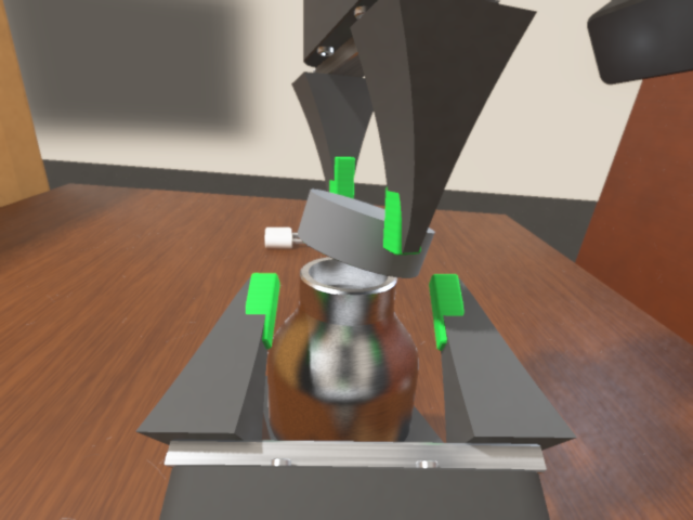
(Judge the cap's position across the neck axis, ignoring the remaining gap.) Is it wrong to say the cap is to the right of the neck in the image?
No

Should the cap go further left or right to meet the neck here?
left

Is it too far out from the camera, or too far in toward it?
Too far in toward the camera, 11.2 mm.

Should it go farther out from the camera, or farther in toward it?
Farther out from the camera, 11.2 mm.

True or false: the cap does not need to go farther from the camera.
False

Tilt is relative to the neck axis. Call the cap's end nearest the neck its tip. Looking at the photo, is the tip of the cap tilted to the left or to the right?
To the left.

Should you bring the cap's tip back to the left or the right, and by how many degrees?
The right, 15°

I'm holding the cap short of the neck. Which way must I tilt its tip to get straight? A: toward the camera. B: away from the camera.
B

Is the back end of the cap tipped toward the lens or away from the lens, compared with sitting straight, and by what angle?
Away from the lens, 7°
